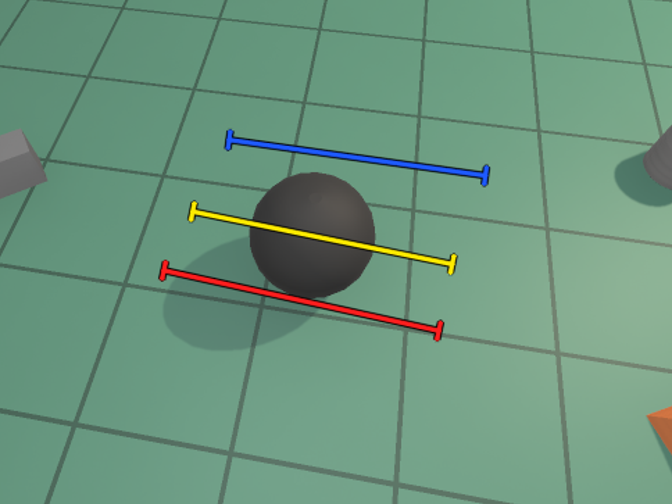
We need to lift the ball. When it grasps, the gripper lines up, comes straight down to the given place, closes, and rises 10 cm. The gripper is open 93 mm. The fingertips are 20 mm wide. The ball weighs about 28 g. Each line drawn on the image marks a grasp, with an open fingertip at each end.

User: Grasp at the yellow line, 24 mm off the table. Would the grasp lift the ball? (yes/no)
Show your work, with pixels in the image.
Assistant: Open fingertips: [192, 211] and [452, 264]
Way in: clear.
The fingers overlap it by 20 mm from their tips.
Width at the pads: 43 mm
Once gripped, the pads press on it about 10° from head-on.
Weight: about 28 g
Center of mass: [311, 236], 2 mm horizontally from the middle of where it's gripped
The pads can hold that.
Answer: yes
